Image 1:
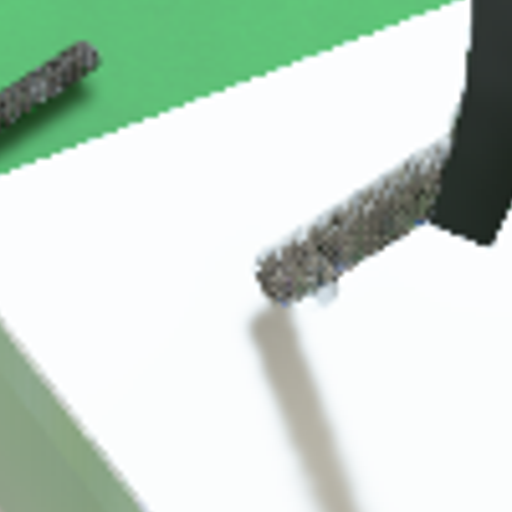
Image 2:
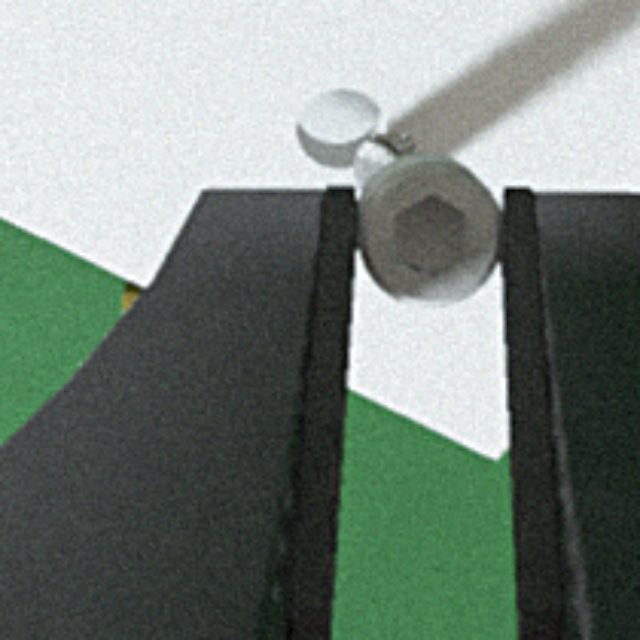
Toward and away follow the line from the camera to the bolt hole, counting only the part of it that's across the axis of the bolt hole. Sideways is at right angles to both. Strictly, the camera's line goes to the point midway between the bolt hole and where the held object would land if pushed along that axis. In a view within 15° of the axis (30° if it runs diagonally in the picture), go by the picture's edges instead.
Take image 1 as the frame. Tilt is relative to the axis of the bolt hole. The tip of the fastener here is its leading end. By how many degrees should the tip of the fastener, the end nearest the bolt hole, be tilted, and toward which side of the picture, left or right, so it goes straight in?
20.8° to the right

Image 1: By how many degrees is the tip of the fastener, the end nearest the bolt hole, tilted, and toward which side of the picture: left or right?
20.8° to the left

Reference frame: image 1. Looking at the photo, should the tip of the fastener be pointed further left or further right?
It should be pointed further right.

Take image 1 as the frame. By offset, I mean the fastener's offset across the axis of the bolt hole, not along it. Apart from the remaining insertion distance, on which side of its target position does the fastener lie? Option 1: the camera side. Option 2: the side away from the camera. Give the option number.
1

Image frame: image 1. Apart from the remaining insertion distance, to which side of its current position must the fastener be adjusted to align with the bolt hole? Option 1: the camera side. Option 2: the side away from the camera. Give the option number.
2

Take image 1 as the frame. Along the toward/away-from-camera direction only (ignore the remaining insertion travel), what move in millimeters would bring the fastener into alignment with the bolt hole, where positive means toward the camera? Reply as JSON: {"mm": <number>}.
{"mm": -3.2}

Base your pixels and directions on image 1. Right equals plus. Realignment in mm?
1.8 mm

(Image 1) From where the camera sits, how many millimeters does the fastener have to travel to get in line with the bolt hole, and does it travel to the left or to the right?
1.8 mm, to the right

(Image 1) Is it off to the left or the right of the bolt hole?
left
